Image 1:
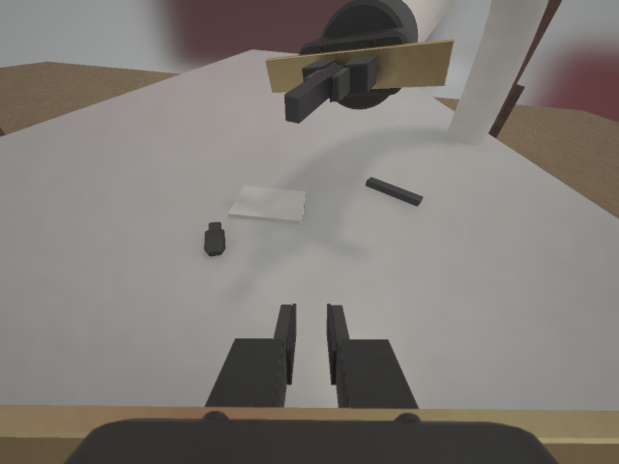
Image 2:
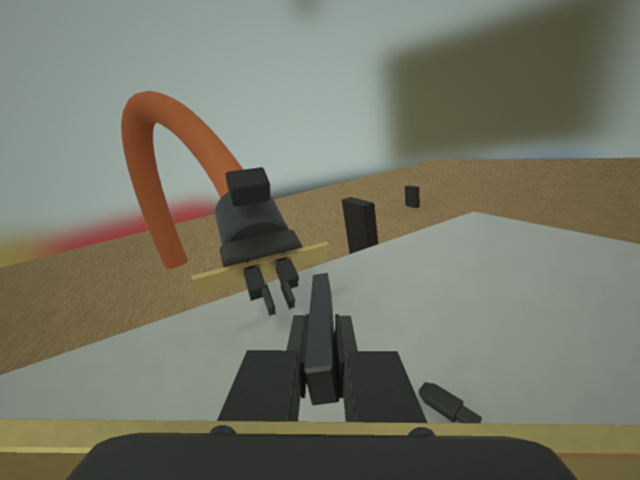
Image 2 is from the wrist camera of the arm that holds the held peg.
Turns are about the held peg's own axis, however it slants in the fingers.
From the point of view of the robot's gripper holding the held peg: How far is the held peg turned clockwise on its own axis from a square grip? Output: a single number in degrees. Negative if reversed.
-10
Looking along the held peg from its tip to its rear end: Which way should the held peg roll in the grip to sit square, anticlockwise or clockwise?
Anticlockwise
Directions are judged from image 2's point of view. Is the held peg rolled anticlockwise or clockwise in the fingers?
Anticlockwise
